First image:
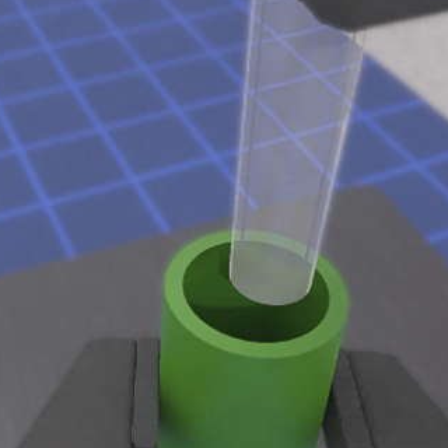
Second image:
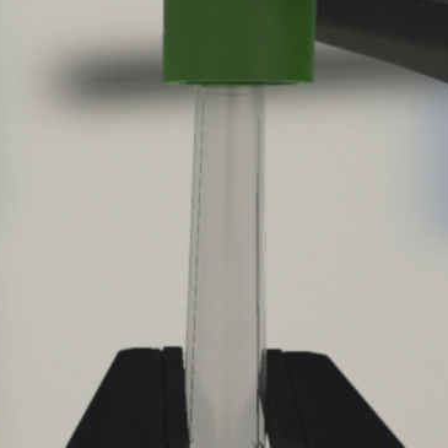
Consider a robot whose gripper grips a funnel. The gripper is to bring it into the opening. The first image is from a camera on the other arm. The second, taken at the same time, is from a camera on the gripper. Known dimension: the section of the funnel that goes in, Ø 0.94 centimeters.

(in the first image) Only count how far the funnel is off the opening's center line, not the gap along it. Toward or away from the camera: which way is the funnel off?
Away from the camera
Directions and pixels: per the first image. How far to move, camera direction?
1.5 mm toward the camera.
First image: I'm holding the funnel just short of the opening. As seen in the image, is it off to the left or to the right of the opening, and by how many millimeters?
To the right, 1.2 mm
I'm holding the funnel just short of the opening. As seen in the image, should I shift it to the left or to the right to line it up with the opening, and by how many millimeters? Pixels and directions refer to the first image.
To the left, 1.2 mm
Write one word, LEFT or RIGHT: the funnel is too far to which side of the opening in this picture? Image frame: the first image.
RIGHT
